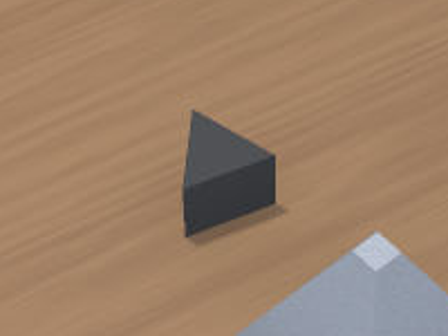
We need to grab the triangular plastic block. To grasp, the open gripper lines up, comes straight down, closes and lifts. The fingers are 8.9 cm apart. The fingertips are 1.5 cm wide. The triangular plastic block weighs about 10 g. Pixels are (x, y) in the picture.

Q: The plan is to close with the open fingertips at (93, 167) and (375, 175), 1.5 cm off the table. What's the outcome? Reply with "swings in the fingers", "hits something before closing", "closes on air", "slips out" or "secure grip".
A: secure grip
